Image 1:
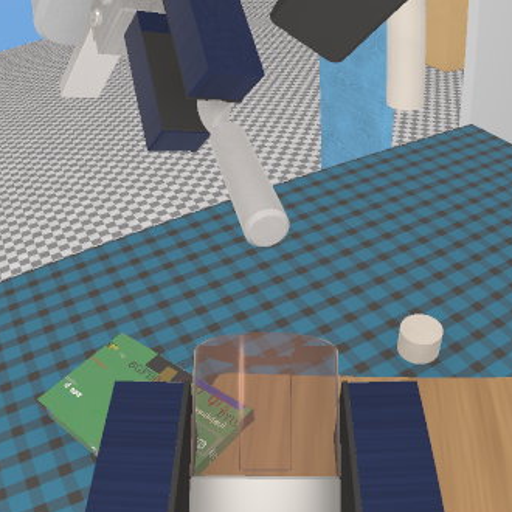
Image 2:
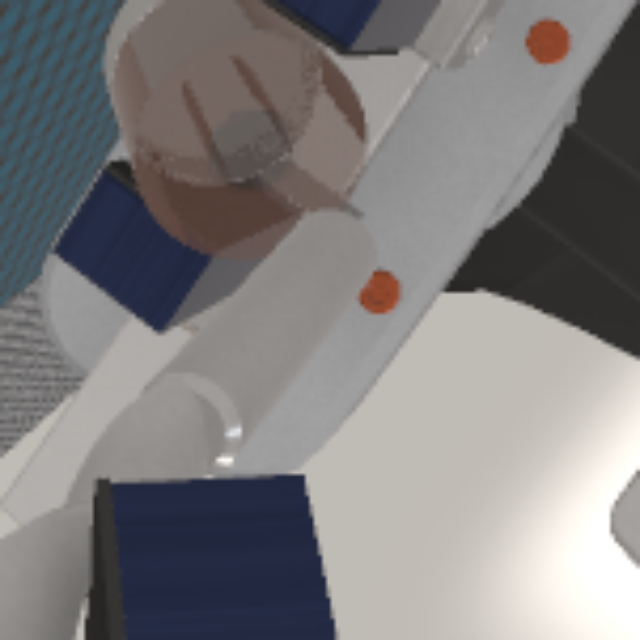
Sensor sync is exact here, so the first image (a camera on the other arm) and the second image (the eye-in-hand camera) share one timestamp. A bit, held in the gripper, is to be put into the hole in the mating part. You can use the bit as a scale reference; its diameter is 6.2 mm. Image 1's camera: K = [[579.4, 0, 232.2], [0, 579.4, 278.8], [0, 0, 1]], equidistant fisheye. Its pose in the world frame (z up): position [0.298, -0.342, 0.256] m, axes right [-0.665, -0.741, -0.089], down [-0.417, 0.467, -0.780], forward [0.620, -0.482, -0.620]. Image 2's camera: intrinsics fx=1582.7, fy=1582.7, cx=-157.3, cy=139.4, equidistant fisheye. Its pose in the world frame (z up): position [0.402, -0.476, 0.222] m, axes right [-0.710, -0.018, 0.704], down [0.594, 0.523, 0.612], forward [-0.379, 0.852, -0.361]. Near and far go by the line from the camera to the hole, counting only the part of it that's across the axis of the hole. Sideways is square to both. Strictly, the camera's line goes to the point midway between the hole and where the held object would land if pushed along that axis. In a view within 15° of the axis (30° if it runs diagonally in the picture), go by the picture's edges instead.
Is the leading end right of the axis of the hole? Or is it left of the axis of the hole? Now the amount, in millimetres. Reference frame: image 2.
Right, 2.0 mm
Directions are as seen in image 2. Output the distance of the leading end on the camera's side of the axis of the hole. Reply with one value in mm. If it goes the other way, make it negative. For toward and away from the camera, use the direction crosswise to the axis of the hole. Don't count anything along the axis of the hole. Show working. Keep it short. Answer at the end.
Image 2: leading end at (335, 249), hole at (252, 152)
Image 1: leading end at (268, 231), hole at (266, 350)
Let g be the gap along the axis, d the offset away from image 2's camera, and s the offset to the right in image 2
s ≈ 2.0 mm
In image 2 it looks 8.5 mm out along the axis: 0.39 g + 0.92 d - 0.02 s = 8.5
In image 1 it looks 15.7 mm out along the axis: 0.97 g + 0.21 d + 0.12 s = 15.7
Solving: g = 15.3 mm, d = 2.8 mm
Answer: -2.8
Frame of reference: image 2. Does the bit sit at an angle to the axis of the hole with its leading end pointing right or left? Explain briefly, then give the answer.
Leading end at (335, 249)
30 mm back along its center line: (164, 451)
If it were straight, that would be at (461, 485)
The difference has a component of 250.6 px left
At about 19.42 px/mm, that's 250.6 / 19.42 = 12.9 mm
Its tail end leans asin(12.9 / 30) = 25° that way, so its leading end points right
Answer: Right
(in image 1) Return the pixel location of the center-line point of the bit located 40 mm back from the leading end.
(213, 107)
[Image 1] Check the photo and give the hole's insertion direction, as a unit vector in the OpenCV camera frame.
[-0.02, 0.93, -0.36]
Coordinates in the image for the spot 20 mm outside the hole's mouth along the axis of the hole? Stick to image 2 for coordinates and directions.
(307, 259)
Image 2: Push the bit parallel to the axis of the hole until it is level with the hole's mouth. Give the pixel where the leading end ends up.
(290, 169)
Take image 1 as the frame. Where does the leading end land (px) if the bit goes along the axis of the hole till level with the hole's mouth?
(268, 343)
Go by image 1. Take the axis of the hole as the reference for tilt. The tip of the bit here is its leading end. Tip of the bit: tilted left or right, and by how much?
Right by 14°
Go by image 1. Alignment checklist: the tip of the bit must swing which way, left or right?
left
